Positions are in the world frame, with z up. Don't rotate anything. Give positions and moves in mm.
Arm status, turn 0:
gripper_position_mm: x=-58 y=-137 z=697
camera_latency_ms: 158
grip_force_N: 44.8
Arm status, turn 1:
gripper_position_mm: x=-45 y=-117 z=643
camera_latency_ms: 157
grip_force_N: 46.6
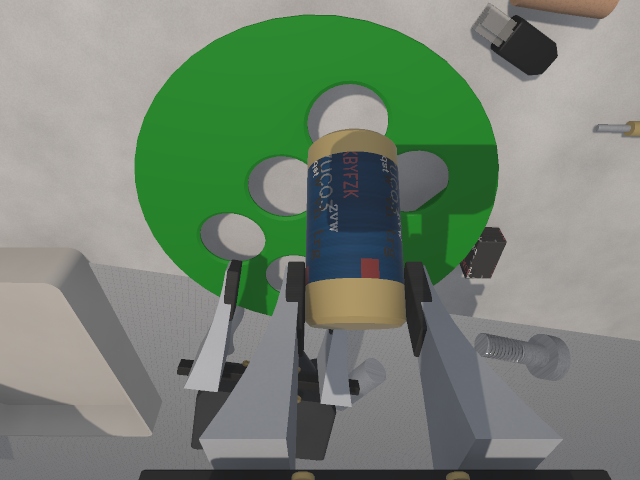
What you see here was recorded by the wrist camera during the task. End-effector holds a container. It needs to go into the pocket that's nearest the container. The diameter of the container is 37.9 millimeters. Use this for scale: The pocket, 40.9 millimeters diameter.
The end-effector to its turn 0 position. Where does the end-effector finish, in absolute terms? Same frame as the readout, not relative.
x=-58 y=-137 z=697

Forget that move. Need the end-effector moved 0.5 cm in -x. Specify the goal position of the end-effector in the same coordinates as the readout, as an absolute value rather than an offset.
x=-50 y=-117 z=643

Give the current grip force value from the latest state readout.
46.6 N
